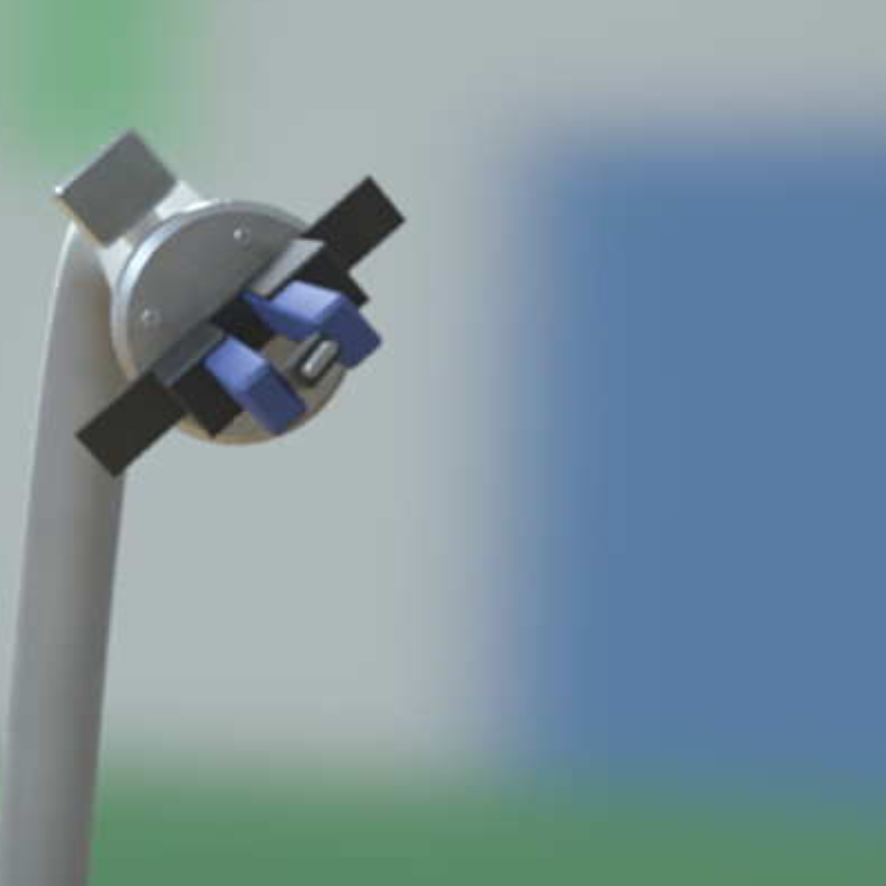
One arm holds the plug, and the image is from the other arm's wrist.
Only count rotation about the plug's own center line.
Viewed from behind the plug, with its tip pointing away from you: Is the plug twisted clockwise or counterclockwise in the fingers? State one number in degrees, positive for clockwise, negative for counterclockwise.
9
